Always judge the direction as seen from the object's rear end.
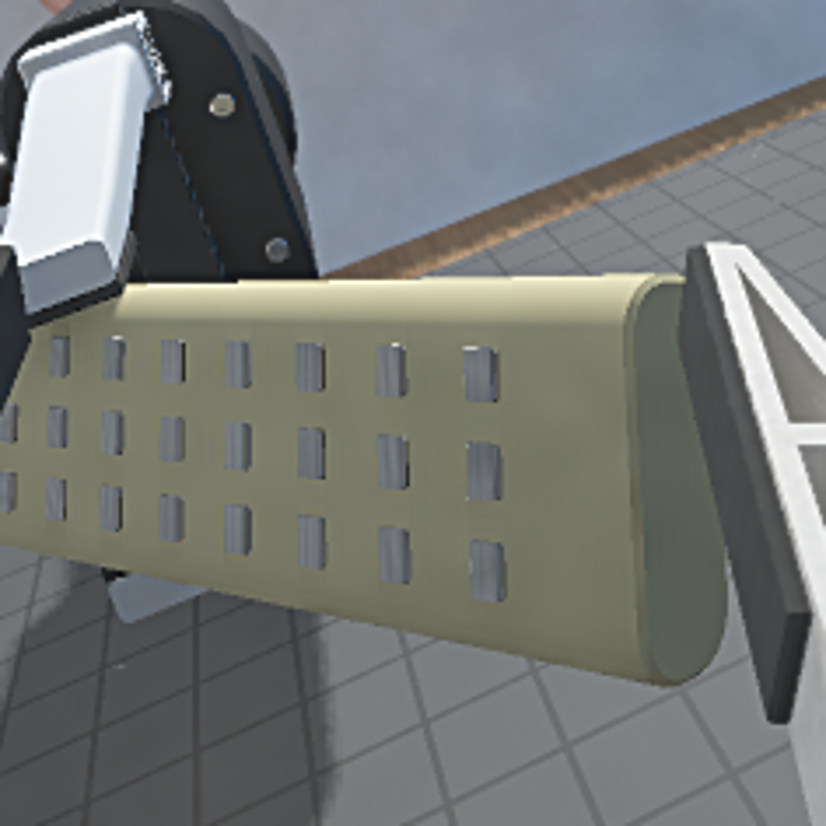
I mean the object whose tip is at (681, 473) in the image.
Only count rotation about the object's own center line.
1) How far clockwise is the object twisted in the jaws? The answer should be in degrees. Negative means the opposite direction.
-26
